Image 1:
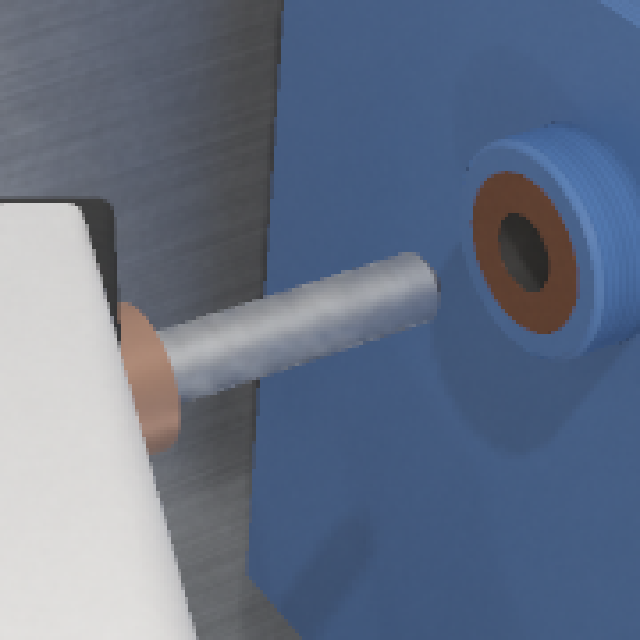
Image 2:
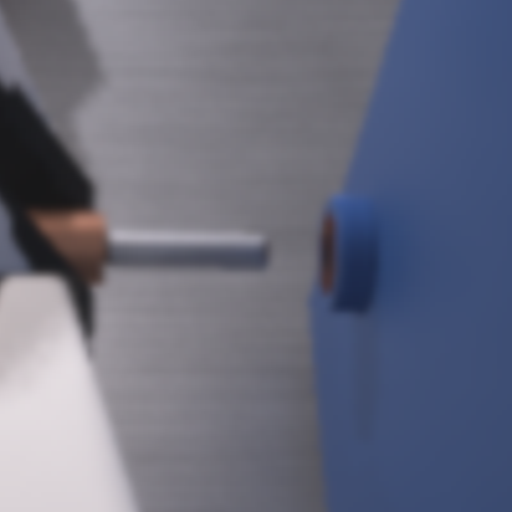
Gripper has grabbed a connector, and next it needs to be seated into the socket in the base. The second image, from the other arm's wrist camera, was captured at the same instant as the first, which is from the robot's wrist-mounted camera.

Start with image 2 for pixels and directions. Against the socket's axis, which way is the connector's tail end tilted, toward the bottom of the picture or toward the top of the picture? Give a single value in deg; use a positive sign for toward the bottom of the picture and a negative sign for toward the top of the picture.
0.0

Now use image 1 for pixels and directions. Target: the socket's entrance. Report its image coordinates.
[523, 252]

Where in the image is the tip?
[426, 284]

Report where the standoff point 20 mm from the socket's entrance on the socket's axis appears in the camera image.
[217, 351]

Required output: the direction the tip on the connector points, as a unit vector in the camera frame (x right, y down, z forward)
[0.89, -0.25, 0.39]

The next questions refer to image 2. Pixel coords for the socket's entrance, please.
[327, 254]

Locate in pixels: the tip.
[267, 252]

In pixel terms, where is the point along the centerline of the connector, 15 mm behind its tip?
[131, 249]

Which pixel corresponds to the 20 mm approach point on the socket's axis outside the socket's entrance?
[146, 250]

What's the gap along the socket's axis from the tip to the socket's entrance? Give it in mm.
6.6 mm

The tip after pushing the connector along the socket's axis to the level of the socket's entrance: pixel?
[327, 254]

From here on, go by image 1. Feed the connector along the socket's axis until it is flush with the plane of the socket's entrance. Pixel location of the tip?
[523, 252]
